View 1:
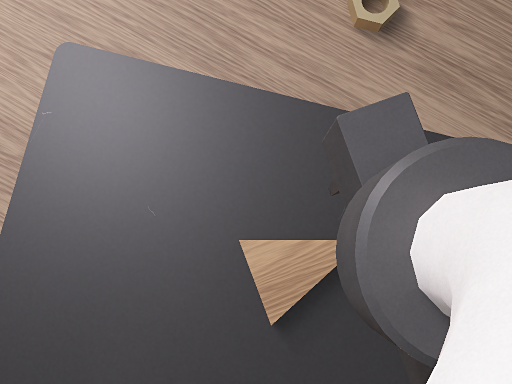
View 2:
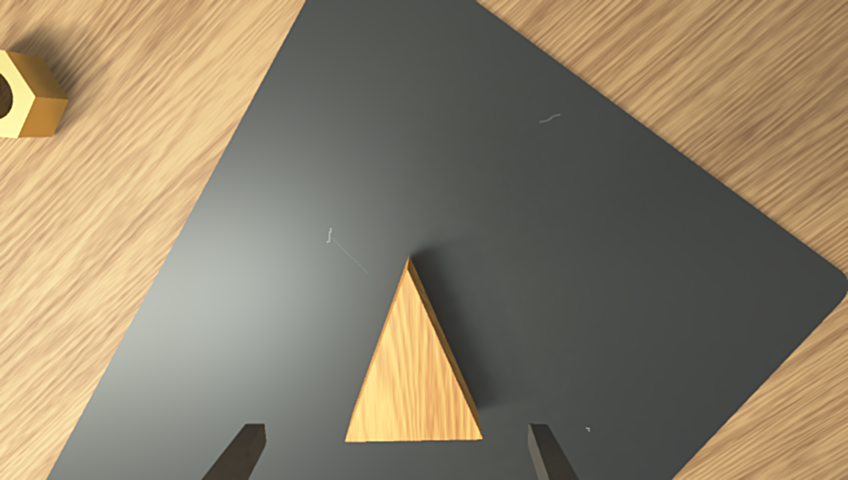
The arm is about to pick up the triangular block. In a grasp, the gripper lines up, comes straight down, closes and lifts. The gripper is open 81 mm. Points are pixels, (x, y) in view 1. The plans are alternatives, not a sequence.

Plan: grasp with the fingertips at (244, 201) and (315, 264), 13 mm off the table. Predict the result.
A finger hits the triangular block on the way in.

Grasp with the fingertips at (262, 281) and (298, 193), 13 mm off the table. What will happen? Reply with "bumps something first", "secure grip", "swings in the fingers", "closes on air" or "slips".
bumps something first

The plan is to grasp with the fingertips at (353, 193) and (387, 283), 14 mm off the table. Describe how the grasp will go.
The fingers miss it, and close on air.
